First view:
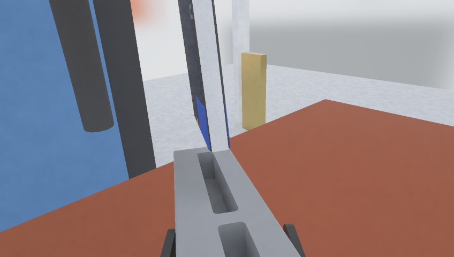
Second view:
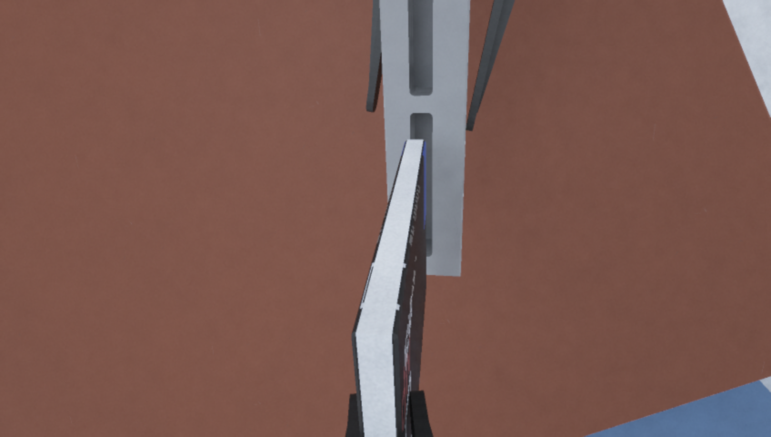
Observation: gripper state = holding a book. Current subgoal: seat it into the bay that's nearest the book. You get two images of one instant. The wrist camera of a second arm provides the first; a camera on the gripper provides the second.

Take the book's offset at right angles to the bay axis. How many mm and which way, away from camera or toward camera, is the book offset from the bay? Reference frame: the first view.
4.2 mm away from the camera.
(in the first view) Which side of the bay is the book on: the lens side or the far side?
the far side
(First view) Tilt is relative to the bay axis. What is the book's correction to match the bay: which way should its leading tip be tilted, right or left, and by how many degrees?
Left, 3 degrees
